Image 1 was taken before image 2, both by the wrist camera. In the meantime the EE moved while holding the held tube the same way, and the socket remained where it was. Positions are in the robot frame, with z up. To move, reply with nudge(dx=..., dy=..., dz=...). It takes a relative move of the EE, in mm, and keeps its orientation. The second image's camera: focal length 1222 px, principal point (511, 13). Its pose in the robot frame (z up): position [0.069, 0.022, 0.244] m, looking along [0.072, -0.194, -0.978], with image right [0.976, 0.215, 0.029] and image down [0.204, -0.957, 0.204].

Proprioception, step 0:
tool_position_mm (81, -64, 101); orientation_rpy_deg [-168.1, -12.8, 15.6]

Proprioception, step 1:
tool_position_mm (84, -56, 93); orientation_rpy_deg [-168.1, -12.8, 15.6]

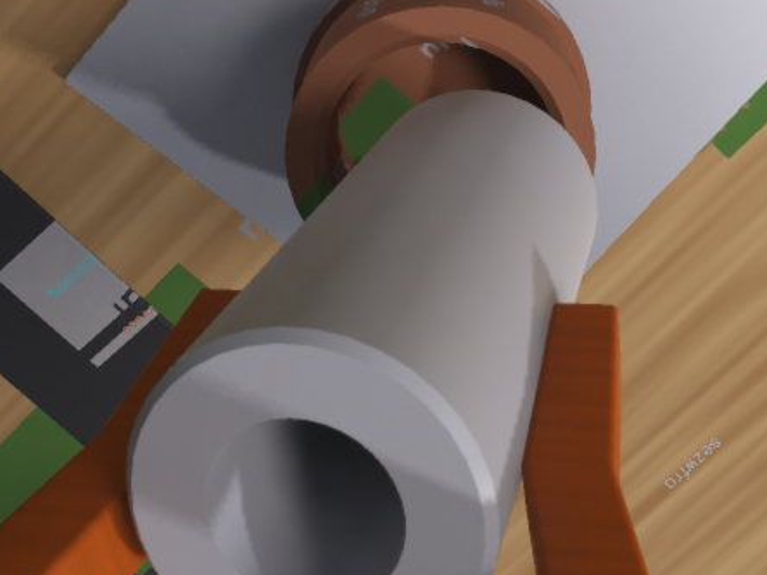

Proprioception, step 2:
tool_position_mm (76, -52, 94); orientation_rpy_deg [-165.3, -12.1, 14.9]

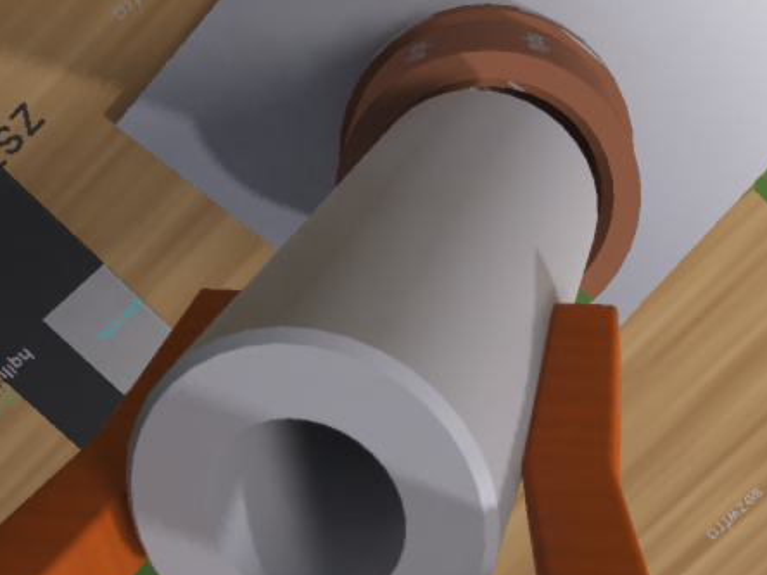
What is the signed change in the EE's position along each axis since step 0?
(-5, 12, -7)
